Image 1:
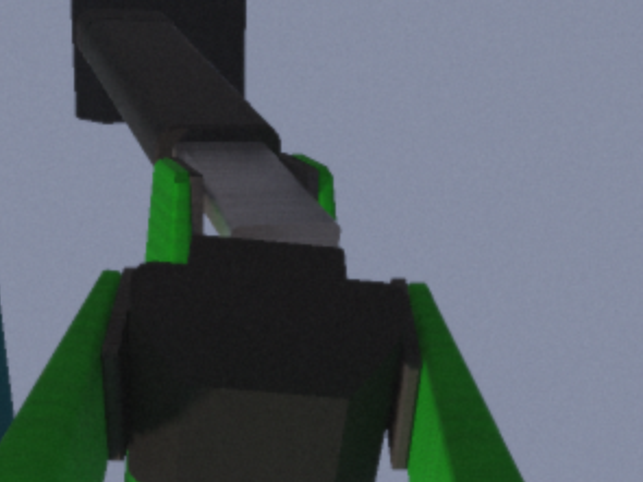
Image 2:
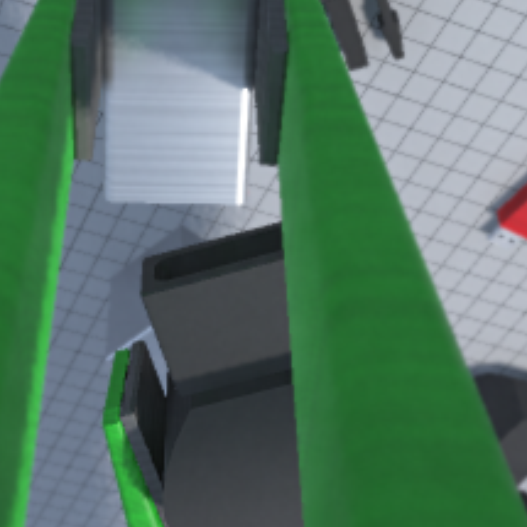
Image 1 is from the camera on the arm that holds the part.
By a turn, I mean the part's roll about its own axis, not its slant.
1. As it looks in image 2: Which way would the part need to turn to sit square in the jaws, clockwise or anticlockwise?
clockwise
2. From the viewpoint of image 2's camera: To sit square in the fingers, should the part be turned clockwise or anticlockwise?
clockwise
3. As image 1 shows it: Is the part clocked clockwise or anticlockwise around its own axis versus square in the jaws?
clockwise
